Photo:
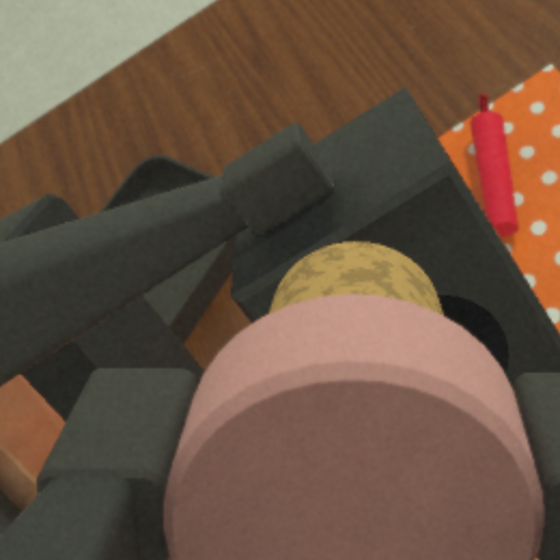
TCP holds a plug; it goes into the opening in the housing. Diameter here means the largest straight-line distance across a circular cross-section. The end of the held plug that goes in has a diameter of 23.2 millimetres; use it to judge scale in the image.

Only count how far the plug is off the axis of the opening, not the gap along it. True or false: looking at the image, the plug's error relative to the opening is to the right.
False
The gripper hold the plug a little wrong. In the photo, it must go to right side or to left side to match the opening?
Right side
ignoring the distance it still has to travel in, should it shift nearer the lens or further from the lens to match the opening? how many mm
further from the lens, 21.8 mm
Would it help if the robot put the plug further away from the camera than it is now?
Yes
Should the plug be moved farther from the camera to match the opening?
Yes
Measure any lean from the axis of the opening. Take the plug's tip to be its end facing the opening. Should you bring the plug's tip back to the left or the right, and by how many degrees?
The left, 6°
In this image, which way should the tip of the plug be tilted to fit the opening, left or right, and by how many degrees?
Left, 6 degrees
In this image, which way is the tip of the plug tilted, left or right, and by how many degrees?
Right, 6 degrees
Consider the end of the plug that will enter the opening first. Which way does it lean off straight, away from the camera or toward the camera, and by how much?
Away from the camera, 2°
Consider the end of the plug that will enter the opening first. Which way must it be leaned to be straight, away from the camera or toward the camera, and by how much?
Toward the camera, 2°
